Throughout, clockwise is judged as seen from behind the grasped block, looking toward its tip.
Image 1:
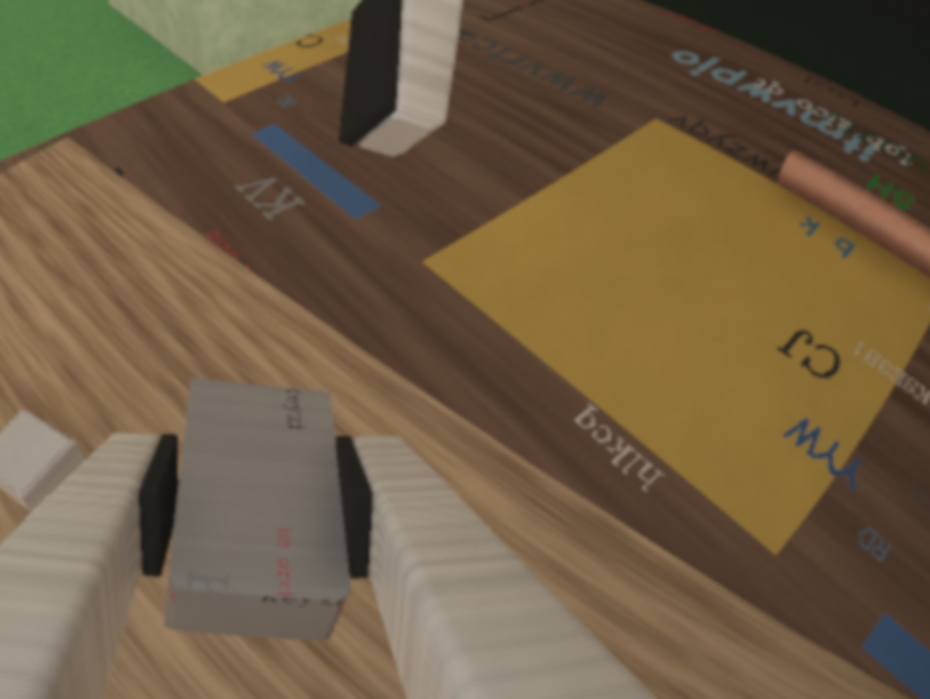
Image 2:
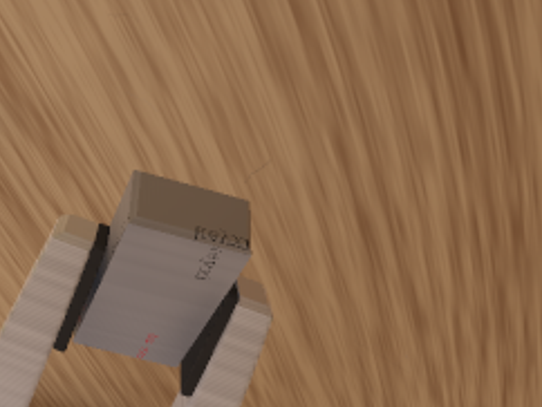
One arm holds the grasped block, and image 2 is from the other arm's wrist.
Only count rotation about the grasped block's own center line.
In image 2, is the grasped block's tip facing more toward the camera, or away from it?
toward
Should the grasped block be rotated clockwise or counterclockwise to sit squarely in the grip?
counterclockwise
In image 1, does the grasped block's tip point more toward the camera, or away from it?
away
